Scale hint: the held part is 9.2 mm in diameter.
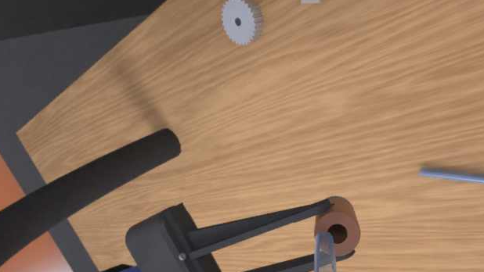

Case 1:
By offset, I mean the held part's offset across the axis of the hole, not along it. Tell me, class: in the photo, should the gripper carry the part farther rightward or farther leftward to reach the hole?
It should carry it farther rightward.
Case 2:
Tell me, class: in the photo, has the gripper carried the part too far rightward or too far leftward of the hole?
It has carried it too far leftward.
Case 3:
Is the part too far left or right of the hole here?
left
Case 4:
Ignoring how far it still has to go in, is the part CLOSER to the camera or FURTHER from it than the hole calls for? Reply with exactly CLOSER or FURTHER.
FURTHER
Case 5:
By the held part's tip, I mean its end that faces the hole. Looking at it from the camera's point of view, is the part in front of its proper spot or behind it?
behind
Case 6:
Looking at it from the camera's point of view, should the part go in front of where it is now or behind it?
front
